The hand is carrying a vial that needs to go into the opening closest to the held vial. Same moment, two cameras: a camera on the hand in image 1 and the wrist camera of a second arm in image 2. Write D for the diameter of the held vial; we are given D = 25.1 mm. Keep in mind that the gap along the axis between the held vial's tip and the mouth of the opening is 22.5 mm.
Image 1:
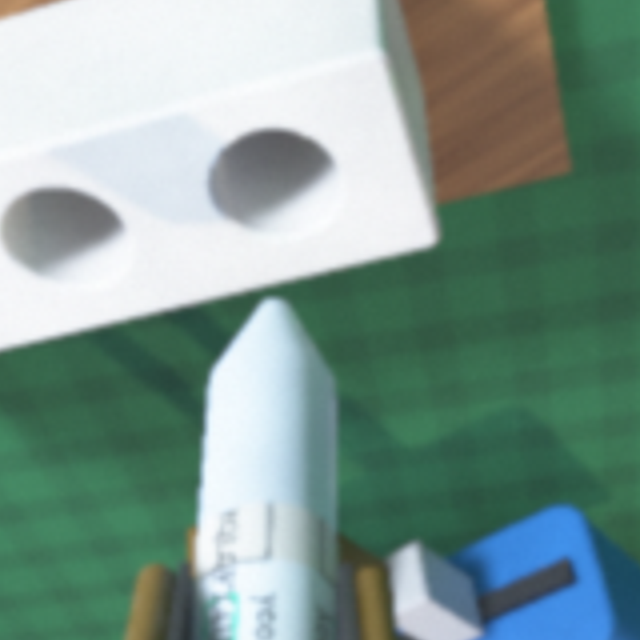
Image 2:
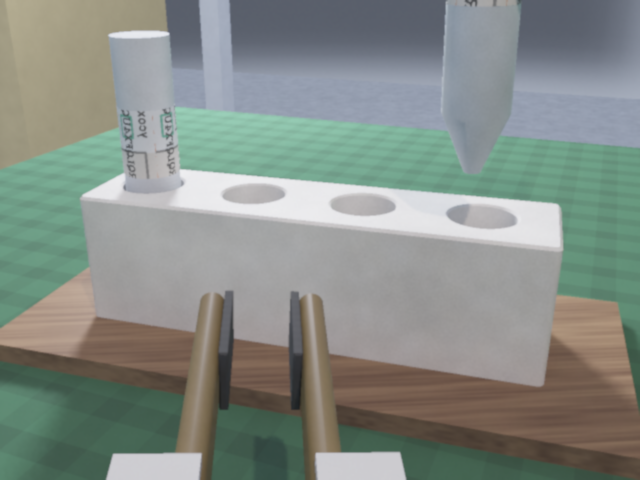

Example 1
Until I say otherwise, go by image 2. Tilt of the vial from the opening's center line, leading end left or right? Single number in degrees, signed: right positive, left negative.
1
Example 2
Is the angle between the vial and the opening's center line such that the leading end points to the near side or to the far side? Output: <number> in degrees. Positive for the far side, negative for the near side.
1
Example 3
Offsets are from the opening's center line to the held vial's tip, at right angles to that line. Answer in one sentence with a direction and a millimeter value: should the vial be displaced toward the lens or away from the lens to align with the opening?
It should be displaced 14 mm away from the lens.
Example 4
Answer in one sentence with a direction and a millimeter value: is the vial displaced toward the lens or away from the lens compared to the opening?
It is displaced 14 mm toward the lens.
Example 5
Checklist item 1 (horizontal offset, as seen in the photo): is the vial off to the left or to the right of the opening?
Left
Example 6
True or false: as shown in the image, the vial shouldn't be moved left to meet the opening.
True
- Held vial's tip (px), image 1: (275, 310)
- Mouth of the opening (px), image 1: (276, 186)
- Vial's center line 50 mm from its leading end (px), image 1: (269, 497)
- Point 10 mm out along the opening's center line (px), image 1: (275, 215)
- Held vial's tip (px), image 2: (471, 171)
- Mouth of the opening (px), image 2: (482, 215)
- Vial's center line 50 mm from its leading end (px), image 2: (481, 34)
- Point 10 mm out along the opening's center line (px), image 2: (485, 192)
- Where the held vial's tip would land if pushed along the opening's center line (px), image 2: (467, 227)
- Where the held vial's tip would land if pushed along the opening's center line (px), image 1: (277, 242)
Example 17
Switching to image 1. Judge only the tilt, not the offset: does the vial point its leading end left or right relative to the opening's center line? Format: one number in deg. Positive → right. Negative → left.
0
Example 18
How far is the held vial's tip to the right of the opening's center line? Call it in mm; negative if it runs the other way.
0
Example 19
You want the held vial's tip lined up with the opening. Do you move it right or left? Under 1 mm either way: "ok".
ok
